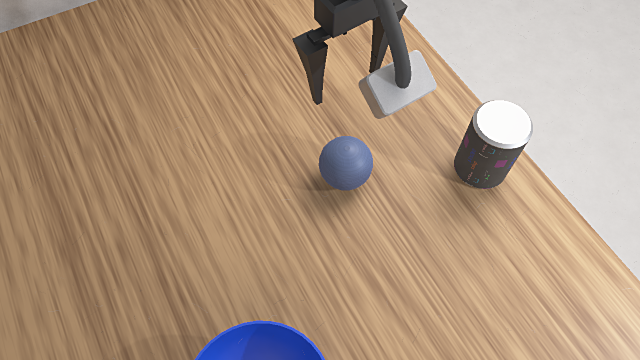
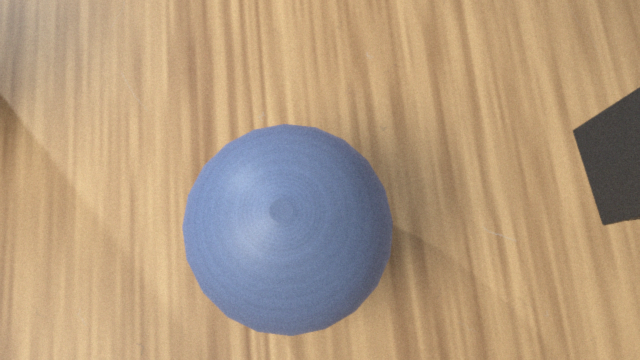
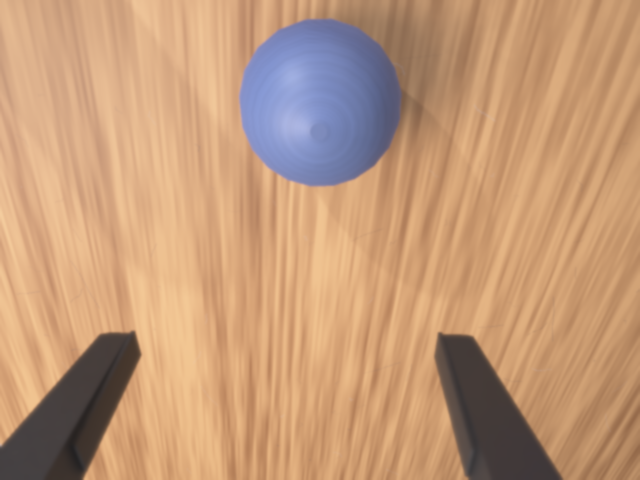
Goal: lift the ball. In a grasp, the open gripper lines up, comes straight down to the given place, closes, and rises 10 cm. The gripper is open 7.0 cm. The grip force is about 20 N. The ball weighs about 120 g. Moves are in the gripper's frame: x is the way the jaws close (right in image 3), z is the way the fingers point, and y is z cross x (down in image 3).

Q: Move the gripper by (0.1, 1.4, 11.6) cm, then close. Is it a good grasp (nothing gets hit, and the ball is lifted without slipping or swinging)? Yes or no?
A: No

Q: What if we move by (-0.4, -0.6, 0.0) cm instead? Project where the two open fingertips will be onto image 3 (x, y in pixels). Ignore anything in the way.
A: (115, 322) and (420, 324)

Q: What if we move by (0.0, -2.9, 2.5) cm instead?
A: (149, 186) and (430, 186)
